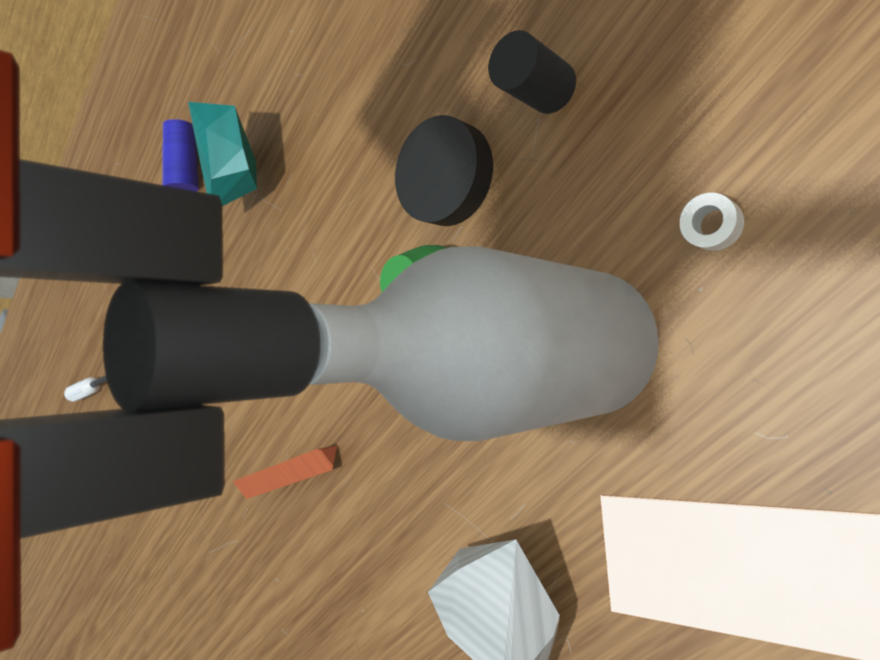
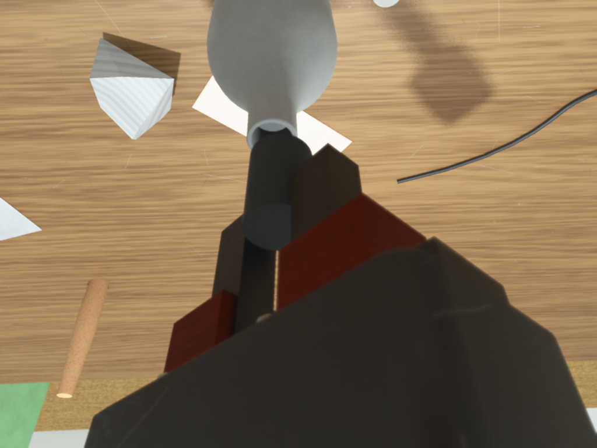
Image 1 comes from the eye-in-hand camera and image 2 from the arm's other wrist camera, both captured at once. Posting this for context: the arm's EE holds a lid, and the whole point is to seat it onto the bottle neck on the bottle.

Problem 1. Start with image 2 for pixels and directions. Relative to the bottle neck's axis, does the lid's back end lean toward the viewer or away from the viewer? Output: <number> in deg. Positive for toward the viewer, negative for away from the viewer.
1

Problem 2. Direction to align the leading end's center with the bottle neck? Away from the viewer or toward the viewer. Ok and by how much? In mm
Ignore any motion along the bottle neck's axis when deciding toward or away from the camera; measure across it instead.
toward, 2 mm

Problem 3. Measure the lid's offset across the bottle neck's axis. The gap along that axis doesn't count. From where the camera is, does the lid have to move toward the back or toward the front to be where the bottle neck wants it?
front

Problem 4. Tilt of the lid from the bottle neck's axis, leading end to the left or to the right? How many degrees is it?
right, 2°

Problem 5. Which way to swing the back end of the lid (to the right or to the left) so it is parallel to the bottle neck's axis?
right
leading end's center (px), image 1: [289, 343]
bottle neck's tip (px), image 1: [302, 344]
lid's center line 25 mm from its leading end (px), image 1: [148, 345]
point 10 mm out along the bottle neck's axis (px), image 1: [257, 344]
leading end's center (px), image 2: [281, 158]
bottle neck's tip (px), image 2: [272, 140]
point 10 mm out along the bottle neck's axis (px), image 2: [272, 162]
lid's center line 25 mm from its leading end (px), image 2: [279, 220]
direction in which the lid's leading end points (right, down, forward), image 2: [0.00, -0.76, 0.65]
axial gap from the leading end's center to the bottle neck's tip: 6 mm
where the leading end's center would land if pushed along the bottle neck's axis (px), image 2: [281, 145]
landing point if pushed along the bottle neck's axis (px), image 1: [314, 343]

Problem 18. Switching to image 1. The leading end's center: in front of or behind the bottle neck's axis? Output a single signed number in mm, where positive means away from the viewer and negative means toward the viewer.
-4
